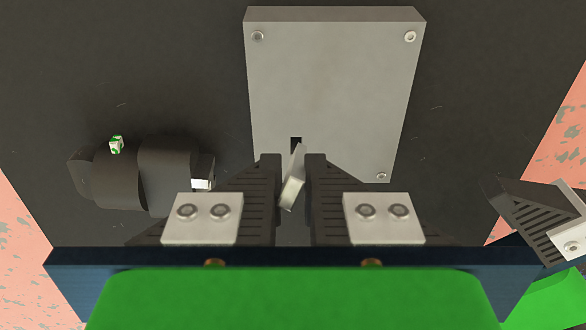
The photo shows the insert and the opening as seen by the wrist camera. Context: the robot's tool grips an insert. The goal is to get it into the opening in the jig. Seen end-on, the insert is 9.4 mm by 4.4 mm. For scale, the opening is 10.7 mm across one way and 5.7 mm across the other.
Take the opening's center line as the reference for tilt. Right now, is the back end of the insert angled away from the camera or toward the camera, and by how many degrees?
Toward the camera, 28 degrees

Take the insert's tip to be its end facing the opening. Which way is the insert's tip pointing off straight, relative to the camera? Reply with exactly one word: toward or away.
away

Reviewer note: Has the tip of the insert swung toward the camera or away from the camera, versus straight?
The tip has swung 28° away from the camera.

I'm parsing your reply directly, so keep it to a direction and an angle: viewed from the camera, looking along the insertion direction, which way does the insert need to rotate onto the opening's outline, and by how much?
counterclockwise 24°

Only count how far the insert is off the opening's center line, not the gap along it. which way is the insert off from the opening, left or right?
right

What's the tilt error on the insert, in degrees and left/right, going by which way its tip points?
2° right

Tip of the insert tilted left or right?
Right

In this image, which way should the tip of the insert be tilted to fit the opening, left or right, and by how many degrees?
Left, 2 degrees

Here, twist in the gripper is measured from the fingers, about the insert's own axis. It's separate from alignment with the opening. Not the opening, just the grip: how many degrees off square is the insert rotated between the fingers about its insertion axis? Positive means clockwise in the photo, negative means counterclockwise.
24°

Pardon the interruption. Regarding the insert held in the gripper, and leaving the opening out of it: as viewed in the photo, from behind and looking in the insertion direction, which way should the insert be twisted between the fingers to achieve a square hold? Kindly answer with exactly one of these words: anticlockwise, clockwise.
anticlockwise

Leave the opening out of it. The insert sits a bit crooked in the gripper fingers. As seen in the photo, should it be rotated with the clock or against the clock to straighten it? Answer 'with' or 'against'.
against

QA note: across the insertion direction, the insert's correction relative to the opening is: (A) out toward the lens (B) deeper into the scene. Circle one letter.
B

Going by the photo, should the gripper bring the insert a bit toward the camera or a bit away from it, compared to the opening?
A bit away from the camera, 5 mm.
